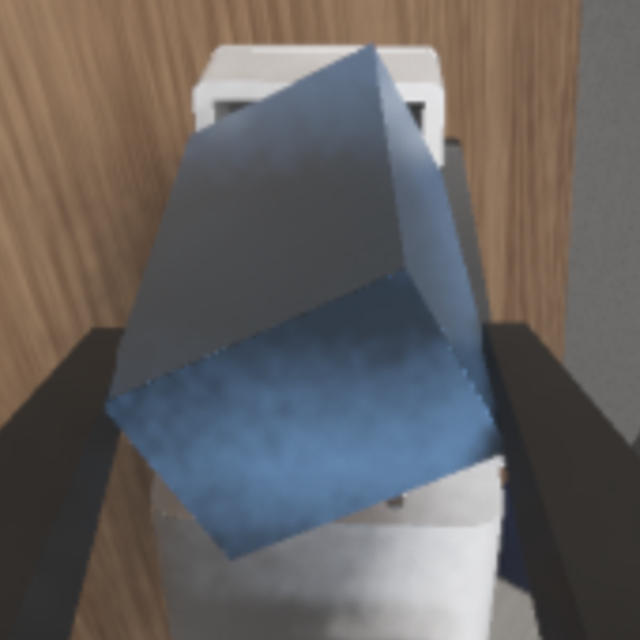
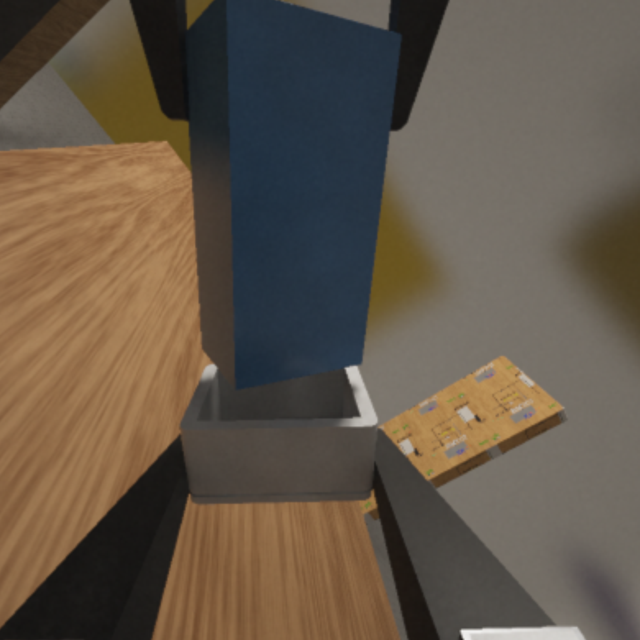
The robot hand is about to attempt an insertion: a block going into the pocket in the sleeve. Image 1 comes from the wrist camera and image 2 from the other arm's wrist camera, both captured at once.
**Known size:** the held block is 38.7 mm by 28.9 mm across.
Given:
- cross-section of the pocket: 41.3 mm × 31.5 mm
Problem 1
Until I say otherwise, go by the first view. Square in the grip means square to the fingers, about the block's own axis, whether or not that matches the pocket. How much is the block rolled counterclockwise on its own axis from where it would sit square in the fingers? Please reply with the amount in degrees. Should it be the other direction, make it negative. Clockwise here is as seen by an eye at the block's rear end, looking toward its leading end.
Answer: 27.3

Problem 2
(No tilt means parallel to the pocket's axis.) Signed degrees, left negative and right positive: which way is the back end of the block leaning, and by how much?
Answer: +3.2°

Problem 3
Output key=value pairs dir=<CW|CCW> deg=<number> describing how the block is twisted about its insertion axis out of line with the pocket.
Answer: dir=CCW deg=27.3

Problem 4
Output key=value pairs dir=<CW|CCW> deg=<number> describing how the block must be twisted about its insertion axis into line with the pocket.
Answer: dir=CW deg=27.3

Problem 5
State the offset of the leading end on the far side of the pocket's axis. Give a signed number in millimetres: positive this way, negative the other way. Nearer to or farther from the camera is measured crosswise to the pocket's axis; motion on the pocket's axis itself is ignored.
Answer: -7.9

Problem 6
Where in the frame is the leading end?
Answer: x=316, y=152

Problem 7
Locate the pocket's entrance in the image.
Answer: x=319, y=173

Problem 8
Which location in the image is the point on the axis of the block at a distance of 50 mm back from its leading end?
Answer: x=312, y=298

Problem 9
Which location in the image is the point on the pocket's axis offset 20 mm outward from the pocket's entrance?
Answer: x=312, y=221

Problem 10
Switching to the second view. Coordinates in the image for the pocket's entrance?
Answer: x=280, y=390

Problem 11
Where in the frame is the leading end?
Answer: x=279, y=356

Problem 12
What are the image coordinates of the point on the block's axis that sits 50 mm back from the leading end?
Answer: x=285, y=170

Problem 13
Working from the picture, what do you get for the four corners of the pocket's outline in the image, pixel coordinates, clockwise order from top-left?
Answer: x=216, y=368, x=344, y=366, x=361, y=417, x=196, y=421

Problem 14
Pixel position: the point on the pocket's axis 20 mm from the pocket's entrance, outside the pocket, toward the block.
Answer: x=277, y=323

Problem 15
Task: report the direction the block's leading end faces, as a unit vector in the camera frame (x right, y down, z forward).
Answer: [-0.04, 0.91, 0.41]

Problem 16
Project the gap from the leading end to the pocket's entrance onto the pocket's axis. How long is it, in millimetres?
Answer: 7.0 mm

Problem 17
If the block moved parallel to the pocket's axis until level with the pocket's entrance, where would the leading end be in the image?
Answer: x=280, y=378

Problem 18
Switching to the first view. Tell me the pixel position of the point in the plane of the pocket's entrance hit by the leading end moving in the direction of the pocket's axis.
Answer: x=318, y=137

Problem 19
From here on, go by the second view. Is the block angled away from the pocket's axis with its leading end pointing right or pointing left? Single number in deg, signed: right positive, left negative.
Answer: -3.1

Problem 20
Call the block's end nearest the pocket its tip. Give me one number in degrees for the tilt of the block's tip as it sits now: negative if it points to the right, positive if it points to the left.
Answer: +3.1°

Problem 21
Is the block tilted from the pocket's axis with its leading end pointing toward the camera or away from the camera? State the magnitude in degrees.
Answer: Away, 0.6°
